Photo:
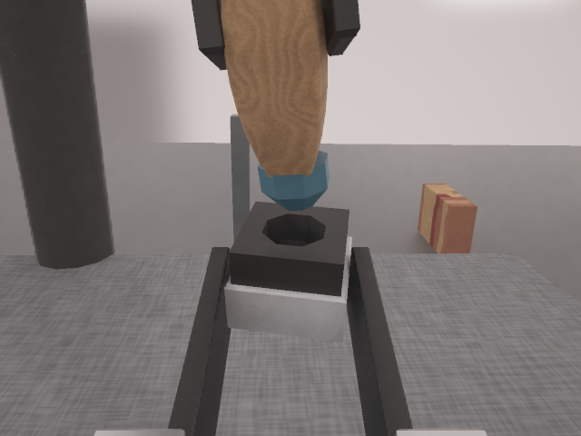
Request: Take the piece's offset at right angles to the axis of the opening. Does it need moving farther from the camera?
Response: Yes.
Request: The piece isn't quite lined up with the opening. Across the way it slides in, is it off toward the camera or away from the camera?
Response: toward
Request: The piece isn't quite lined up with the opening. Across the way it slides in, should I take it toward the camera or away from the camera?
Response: away
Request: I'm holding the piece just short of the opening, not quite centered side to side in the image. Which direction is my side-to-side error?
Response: Rightward.
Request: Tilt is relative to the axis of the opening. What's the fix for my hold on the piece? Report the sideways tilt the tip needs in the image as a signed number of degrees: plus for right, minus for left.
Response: -7°
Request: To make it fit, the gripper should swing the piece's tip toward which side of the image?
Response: Left
